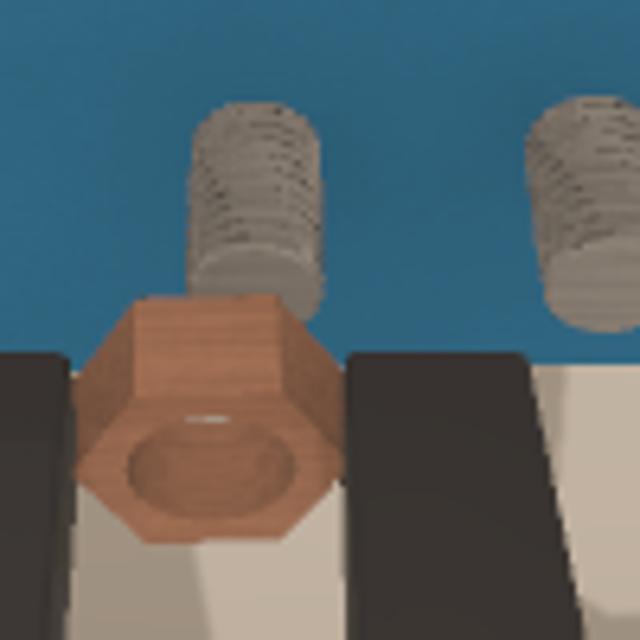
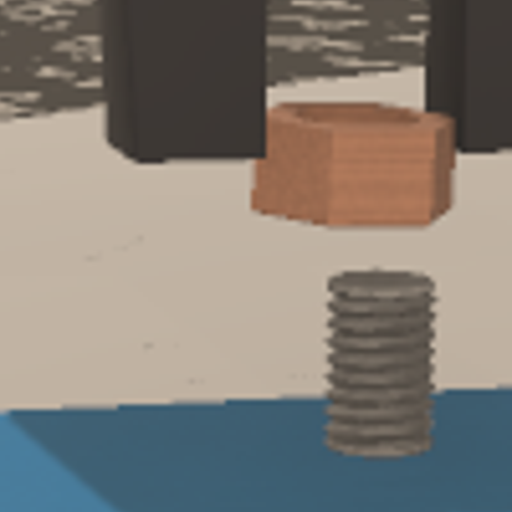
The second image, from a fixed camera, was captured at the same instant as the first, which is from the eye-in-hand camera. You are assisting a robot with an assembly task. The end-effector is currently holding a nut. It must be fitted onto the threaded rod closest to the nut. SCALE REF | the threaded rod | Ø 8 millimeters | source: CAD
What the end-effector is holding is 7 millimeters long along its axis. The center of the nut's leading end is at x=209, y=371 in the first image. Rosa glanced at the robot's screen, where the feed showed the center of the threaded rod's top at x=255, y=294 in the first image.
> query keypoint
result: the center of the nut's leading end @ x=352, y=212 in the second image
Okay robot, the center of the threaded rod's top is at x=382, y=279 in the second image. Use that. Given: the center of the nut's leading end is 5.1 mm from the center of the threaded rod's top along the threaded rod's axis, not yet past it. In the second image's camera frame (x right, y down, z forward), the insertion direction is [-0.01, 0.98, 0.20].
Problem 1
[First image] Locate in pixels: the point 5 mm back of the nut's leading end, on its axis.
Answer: x=210, y=443
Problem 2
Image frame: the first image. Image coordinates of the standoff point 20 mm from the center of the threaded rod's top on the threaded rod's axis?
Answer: x=255, y=594
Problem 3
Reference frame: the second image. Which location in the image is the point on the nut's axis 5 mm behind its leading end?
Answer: x=355, y=142
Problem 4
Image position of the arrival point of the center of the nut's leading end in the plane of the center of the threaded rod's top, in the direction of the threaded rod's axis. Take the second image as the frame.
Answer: x=350, y=282
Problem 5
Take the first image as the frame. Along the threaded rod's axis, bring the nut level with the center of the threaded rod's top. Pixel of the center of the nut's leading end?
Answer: x=210, y=302
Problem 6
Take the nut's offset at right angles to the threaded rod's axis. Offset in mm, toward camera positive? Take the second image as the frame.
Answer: 1.4 mm
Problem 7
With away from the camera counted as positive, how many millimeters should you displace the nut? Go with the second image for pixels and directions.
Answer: 1.4 mm
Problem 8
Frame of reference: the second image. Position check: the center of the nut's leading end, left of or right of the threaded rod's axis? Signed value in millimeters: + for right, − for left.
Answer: -2.2
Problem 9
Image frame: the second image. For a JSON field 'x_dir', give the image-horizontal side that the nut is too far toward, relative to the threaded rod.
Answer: left
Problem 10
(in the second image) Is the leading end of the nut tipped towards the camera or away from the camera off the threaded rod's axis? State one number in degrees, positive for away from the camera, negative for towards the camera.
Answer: -1
